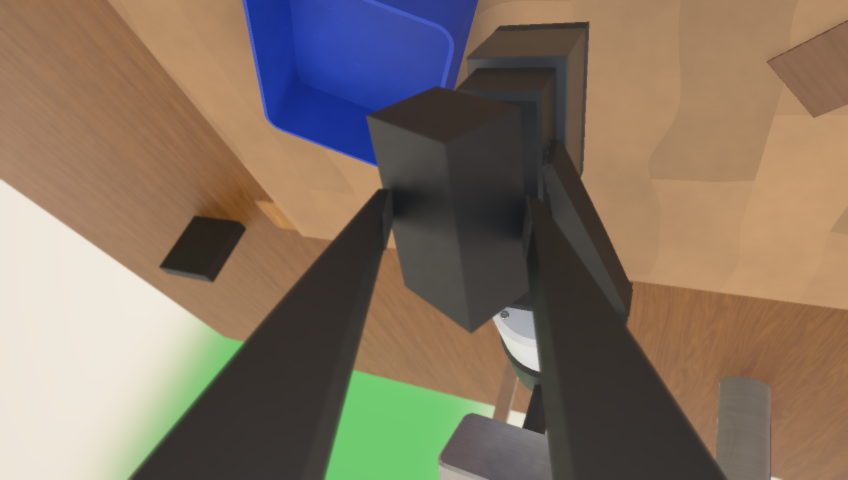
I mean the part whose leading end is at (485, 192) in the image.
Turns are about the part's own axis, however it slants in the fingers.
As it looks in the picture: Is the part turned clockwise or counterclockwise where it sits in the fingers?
Counterclockwise
